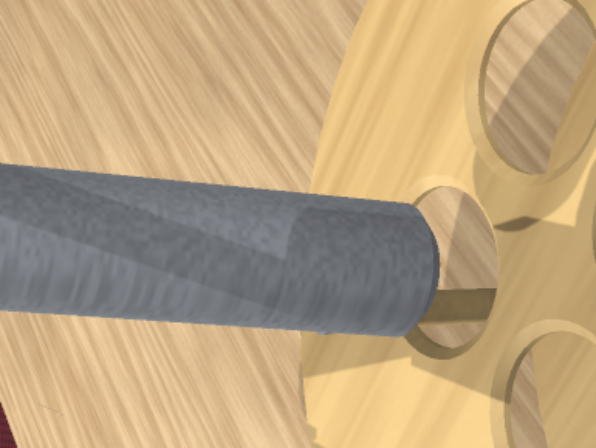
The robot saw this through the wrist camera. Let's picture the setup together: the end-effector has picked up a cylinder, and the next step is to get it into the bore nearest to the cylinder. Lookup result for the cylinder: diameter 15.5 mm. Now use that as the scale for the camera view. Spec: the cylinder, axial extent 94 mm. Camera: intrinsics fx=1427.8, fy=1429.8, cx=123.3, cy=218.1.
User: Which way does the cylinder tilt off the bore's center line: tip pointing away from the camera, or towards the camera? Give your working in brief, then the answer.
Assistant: Tip at [414, 271]
30 mm back along its center line: [169, 250]
If it were straight, that would be at [185, 276]
The difference has a component of 19.2 px away from the camera
At about 4.38 px/mm, that's 19.2 / 4.38 = 4.4 mm
Its back end leans asin(4.4 / 30) = 8° that way, so its tip points towards the camera
Answer: towards

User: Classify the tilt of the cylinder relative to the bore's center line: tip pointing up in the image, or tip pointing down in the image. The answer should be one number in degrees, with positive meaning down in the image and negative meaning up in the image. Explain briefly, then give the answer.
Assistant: Tip at [414, 271]
30 mm back along its center line: [169, 250]
If it were straight, that would be at [185, 276]
The difference has a component of 26.1 px up in the image
At about 9.3 px/mm, that's 26.1 / 9.3 = 2.8 mm
Its back end leans asin(2.8 / 30) = 5° that way, so its tip points down in the image
Answer: 5

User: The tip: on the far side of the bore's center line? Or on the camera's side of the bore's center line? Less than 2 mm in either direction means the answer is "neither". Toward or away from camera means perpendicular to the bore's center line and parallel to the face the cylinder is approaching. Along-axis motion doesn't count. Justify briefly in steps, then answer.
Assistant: Tip at [414, 271], bore at [437, 267]
Gap along the axis ≈ 7.6 mm
Pushed straight in, it lands at [467, 269]
Its miss has a component of 29.6 px towards the camera
Scale that way ≈ 5.39 px/mm
Offset = 29.6 / 5.39 = 5.5 mm
Answer: camera's side

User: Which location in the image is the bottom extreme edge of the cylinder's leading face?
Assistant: [412, 320]

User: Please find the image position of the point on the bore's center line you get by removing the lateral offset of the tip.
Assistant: [385, 268]
